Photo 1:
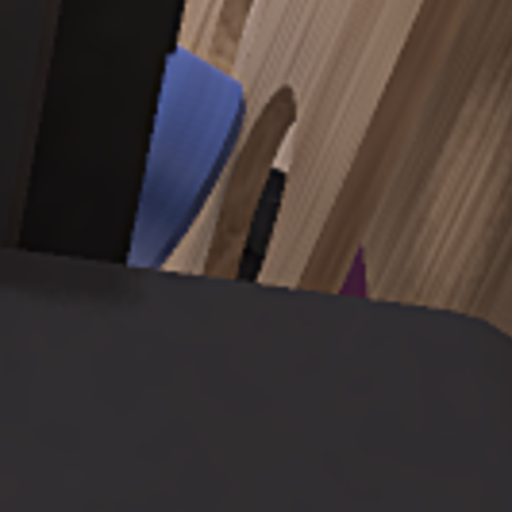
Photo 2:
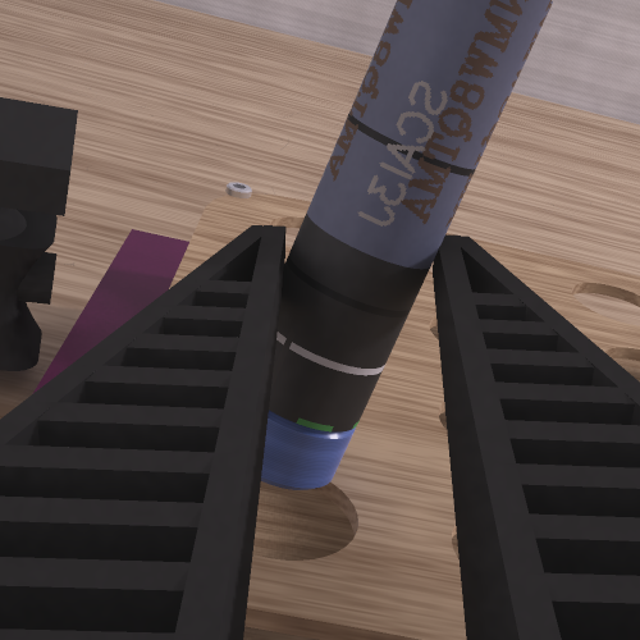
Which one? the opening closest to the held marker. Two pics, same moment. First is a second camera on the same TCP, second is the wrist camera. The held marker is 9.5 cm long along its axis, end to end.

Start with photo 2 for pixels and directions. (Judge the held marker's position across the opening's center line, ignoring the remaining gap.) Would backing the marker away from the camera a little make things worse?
Yes
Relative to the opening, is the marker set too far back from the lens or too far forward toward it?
Too far back from the lens, 6.6 mm.
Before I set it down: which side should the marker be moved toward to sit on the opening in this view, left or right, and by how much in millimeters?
Right, 2.2 millimeters
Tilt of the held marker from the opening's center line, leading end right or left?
left
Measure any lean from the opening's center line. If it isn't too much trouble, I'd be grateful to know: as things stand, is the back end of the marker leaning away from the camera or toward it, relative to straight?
Away
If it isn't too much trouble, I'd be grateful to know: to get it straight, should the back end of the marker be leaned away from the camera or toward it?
Toward
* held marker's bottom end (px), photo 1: (195, 187)
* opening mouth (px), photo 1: (242, 228)
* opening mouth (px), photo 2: (277, 507)
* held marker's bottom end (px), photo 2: (271, 457)
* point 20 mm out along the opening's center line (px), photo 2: (309, 372)
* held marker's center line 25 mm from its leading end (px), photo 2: (345, 292)
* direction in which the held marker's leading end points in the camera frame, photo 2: [-0.40, 0.88, 0.25]
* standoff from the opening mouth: 3.0 mm
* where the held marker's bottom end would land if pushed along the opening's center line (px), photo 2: (267, 476)
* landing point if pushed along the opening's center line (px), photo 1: (232, 200)
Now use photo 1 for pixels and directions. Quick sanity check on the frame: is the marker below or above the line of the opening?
Above
